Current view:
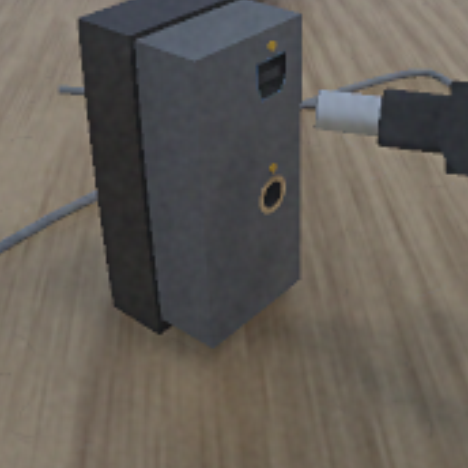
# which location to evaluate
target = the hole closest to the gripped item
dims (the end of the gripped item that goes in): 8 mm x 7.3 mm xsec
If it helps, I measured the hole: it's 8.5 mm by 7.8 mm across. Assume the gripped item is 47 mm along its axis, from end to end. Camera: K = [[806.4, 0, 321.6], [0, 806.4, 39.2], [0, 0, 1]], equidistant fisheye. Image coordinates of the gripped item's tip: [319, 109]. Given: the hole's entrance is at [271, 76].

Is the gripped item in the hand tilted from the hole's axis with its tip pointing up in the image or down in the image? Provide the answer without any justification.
down
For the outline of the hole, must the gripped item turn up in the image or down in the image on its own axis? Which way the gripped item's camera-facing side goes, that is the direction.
down
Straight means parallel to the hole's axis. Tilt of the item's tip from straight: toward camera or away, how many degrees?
Toward, 21°
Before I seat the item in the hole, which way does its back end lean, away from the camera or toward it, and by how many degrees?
Away from the camera, by 21 degrees.
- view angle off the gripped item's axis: 80°
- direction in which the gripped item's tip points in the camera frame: [-0.98, -0.11, 0.18]
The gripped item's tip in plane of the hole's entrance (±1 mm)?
no
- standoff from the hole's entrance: 1.30 cm
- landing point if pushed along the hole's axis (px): [266, 91]
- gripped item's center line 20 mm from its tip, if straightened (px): [411, 140]
